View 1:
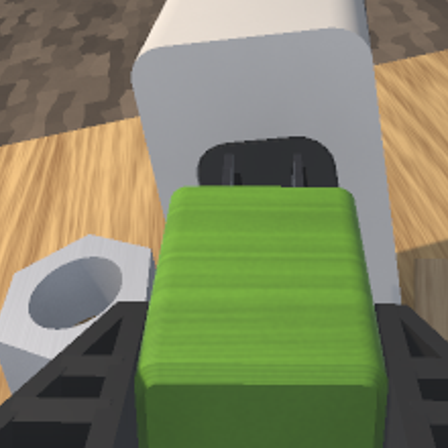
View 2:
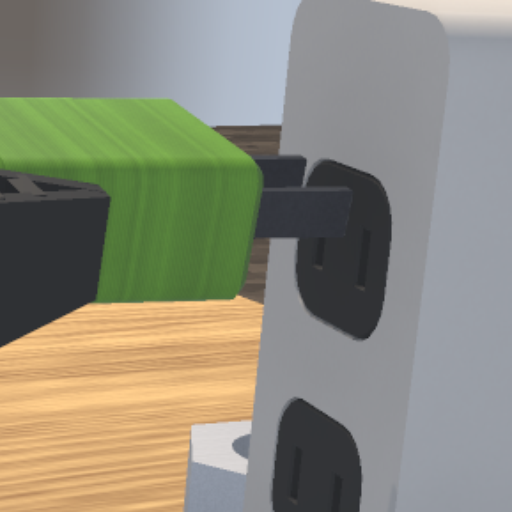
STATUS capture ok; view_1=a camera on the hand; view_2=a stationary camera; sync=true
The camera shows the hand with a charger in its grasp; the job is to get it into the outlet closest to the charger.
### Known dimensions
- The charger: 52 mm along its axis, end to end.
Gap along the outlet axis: 3.2 mm
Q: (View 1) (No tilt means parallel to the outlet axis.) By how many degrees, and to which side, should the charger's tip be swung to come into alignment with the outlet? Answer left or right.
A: 4 degrees, right
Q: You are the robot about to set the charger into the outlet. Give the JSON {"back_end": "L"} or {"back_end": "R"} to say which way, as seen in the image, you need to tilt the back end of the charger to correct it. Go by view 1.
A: {"back_end": "L"}
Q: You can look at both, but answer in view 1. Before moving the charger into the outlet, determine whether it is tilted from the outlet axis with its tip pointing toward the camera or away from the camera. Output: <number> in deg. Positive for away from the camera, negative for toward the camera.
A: +1
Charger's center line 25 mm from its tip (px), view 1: (262, 264)
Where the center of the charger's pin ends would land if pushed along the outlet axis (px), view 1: (264, 156)
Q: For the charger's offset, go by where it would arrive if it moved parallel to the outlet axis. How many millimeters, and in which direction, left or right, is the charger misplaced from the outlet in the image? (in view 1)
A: 1.5 mm, left
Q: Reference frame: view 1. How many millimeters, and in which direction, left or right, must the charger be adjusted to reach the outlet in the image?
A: 1.5 mm, right
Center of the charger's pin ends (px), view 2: (324, 195)
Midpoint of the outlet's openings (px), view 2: (340, 248)
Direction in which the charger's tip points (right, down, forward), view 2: [0.95, -0.05, 0.32]
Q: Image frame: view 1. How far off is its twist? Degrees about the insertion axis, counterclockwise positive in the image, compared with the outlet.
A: -9
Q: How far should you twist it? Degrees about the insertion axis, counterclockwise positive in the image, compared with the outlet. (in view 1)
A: +9
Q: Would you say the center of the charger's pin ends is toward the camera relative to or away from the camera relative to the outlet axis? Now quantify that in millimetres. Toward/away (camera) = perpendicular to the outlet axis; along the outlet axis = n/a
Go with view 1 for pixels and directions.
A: 6.9 mm toward
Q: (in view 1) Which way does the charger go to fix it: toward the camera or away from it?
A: Away from the camera, 6.9 mm.
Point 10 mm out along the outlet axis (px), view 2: (270, 248)
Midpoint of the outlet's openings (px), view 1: (268, 187)
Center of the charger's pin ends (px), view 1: (262, 166)
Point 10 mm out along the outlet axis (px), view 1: (265, 222)
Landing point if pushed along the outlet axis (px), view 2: (346, 195)
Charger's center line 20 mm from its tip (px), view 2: (186, 196)
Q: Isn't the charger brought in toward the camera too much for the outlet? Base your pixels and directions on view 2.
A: Yes
